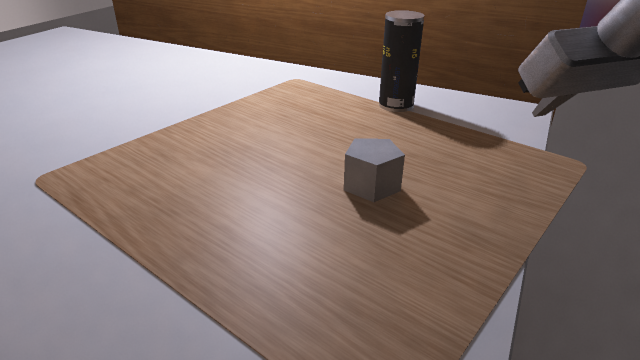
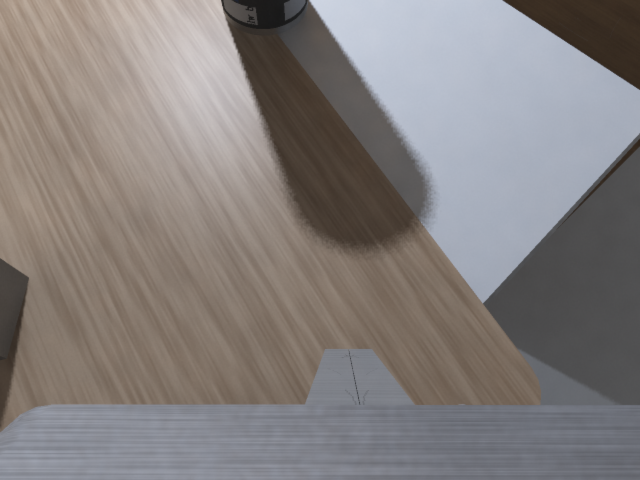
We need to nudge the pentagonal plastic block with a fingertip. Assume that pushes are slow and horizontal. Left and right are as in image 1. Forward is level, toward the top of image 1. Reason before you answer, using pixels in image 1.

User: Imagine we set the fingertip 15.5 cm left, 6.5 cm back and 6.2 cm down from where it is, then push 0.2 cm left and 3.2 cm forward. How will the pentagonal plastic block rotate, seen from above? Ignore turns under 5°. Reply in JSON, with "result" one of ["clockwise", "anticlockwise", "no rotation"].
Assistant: Center of mass: (372, 168)
Path: (396, 194) to (391, 178)
Looking along the push, its line passes 1.9 cm right of the center of mass.
Pushing on the right turns it counterclockwise.
Answer: {"result": "anticlockwise"}
